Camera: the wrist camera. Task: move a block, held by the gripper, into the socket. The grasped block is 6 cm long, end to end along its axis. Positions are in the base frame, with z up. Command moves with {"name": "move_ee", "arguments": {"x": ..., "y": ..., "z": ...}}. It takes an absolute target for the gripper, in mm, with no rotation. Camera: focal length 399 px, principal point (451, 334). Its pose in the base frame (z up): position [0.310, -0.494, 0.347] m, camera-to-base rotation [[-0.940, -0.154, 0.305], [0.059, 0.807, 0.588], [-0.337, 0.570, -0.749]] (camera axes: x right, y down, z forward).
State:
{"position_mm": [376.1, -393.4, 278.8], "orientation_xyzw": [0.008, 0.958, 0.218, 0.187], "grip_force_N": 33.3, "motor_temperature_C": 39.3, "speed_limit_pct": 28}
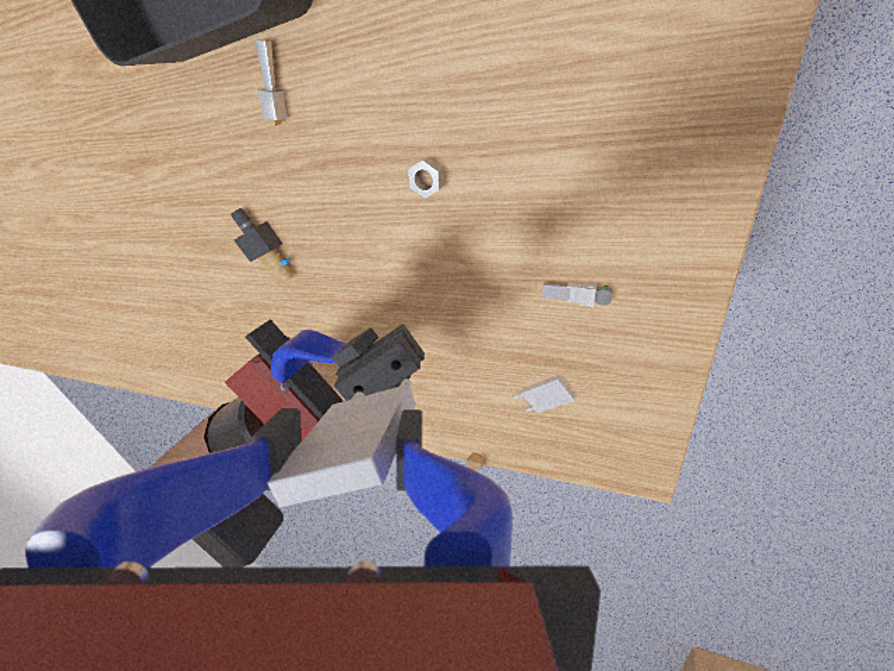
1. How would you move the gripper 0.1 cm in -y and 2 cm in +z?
{"name": "move_ee", "arguments": {"x": 376.1, "y": -394.4, "z": 298.8}}

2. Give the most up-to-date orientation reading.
[0.008, 0.958, 0.218, 0.187]

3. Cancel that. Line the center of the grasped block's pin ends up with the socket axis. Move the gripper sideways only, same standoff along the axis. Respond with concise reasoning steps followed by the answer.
Now at [376.1, -393.4, 278.8]
Move by [4.1, 1.6, 2.6]
x: 376.1 + 4.1 = 380.2
y: -393.4 + 1.6 = -391.8
z: 278.8 + 2.6 = 281.4
=> {"name": "move_ee", "arguments": {"x": 380.2, "y": -391.8, "z": 281.4}}
